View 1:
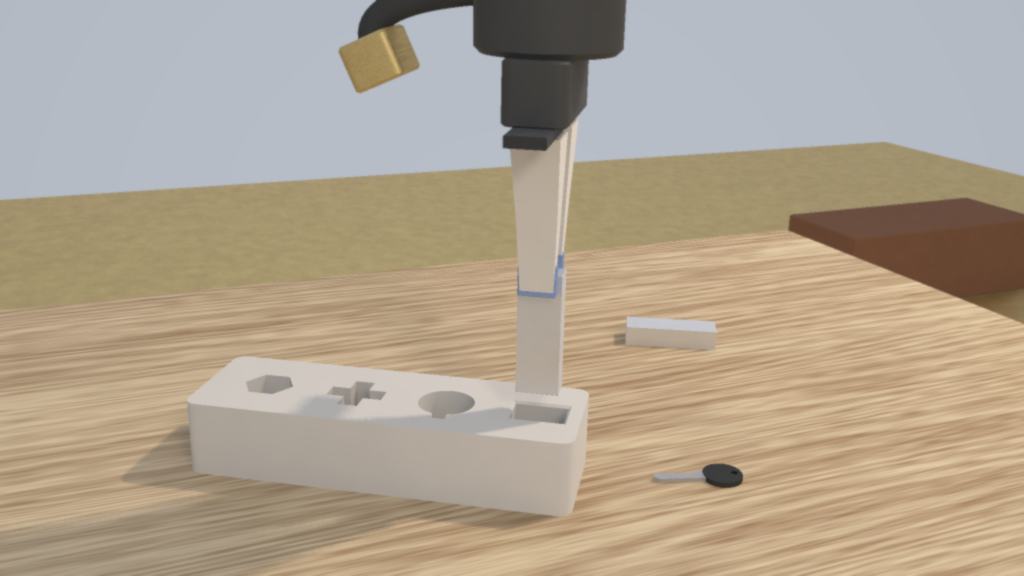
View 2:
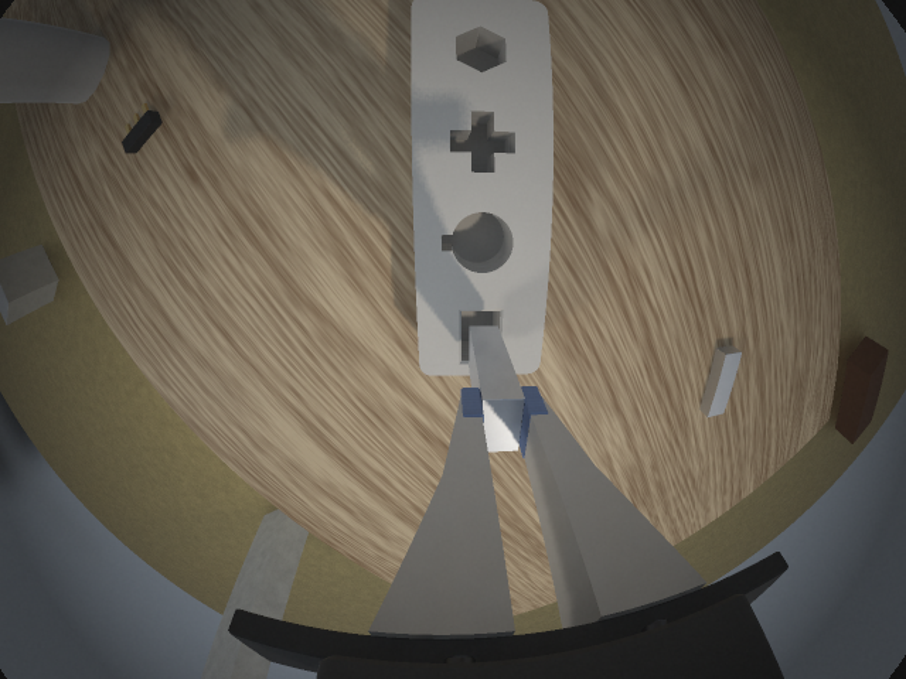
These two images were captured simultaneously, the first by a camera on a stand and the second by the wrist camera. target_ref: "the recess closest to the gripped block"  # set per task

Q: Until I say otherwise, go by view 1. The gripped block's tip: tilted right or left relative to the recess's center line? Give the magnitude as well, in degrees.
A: 0 degrees
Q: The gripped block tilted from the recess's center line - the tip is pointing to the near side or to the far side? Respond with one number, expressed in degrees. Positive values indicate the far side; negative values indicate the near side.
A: 0
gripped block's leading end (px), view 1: (538,388)
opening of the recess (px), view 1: (539,412)
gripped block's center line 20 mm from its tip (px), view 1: (539,354)
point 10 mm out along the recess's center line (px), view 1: (539,395)
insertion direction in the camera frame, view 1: [-0.02, 0.95, 0.31]
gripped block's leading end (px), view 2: (483,346)
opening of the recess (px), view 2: (480,337)
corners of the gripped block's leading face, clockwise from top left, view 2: (469,326), (497,325), (495,366), (468,367)
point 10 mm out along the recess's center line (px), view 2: (482,345)
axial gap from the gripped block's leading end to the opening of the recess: 13.8 mm
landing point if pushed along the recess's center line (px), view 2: (480,336)
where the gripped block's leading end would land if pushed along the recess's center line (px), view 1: (537,412)
